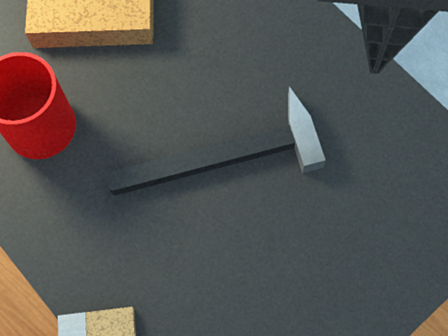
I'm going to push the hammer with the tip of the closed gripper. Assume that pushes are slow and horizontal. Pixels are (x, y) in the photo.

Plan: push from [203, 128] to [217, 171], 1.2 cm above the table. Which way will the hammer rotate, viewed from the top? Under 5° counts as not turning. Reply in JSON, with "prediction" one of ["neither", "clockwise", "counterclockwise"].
{"prediction": "counterclockwise"}
